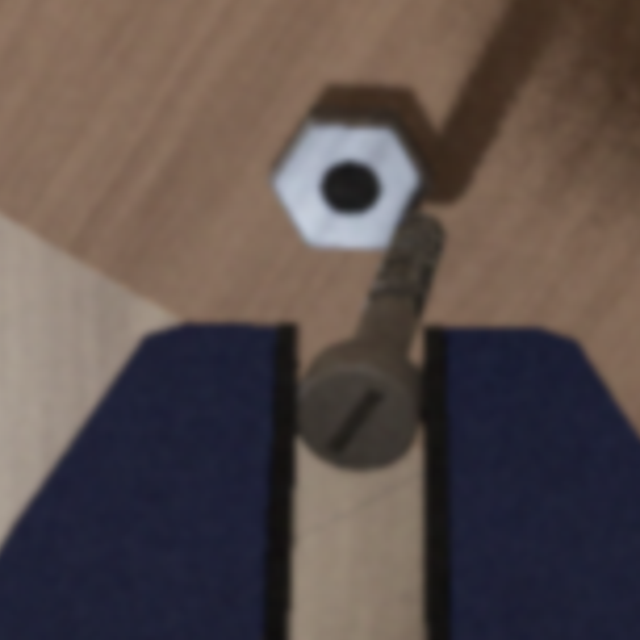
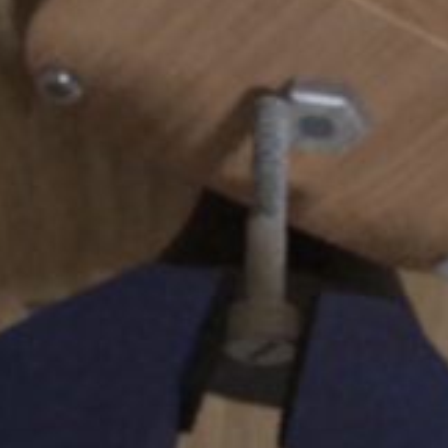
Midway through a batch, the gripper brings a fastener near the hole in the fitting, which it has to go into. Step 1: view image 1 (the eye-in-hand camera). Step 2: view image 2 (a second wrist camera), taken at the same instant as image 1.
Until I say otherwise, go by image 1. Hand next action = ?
Swing the fastener's rear end 6° right and 2° farther from the camera, pivoting on its tip. Move the fastener 4 mm left and 2 mm closer to the camera. Then guide it straight in.
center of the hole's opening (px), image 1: (350, 188)
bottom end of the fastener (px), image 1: (419, 234)
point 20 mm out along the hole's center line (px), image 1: (326, 362)
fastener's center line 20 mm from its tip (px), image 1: (363, 397)
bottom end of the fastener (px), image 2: (270, 106)
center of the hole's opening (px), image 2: (315, 127)
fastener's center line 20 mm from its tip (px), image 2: (263, 321)
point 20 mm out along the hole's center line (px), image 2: (285, 332)
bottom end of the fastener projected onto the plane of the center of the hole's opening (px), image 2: (271, 103)
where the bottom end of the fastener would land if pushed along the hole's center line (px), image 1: (419, 232)
